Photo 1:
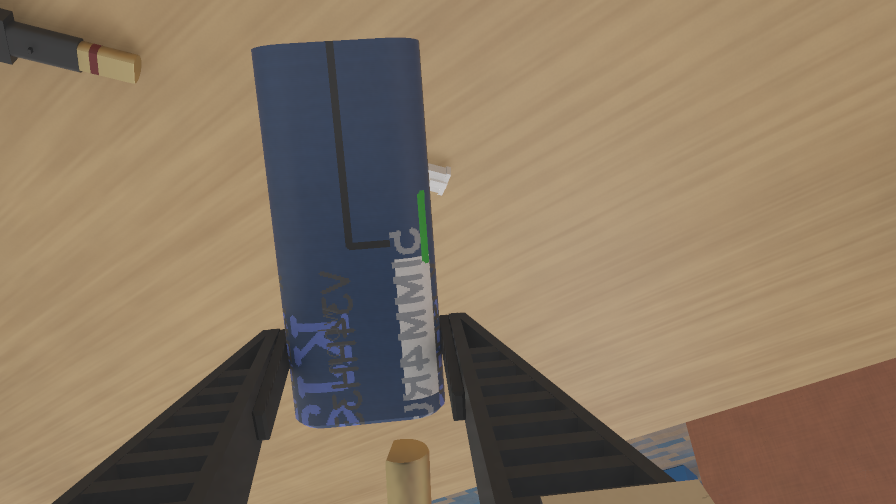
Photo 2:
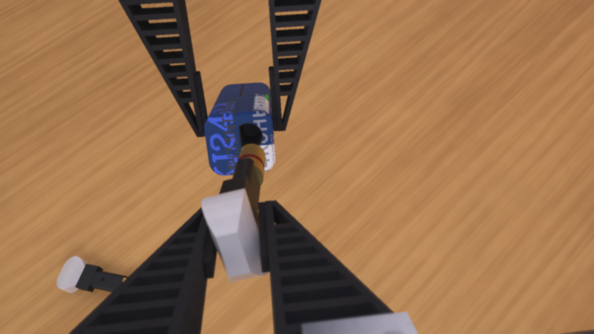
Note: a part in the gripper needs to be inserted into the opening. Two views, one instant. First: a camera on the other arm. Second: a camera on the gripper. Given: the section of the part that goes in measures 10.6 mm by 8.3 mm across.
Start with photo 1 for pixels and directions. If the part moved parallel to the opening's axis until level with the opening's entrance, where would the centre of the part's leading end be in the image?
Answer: (398,391)

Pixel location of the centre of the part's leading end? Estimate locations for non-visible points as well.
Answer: (403,450)

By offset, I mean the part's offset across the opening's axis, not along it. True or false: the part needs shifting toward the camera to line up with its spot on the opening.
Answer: True

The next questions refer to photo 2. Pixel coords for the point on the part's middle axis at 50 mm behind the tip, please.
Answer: (240,217)

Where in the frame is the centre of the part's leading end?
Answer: (252,156)

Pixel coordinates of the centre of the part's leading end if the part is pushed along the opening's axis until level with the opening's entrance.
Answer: (252,145)

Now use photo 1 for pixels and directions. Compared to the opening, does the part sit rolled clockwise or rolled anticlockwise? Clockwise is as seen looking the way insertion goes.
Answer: Anticlockwise

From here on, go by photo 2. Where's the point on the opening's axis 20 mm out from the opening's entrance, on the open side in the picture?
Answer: (246,152)

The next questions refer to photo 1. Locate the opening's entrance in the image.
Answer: (391,400)

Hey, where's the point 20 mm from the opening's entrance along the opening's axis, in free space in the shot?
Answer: (399,492)

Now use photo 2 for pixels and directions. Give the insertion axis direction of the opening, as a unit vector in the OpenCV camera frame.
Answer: [-0.07, -0.37, 0.93]

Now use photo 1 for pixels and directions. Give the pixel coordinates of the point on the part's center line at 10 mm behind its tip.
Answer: (405,494)

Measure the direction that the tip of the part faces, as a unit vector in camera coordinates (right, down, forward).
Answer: [-0.03, -0.98, -0.19]

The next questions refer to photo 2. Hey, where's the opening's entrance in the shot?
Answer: (248,136)

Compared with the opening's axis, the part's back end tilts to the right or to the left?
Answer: Left

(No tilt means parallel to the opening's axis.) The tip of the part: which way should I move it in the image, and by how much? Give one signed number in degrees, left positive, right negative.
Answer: 2°
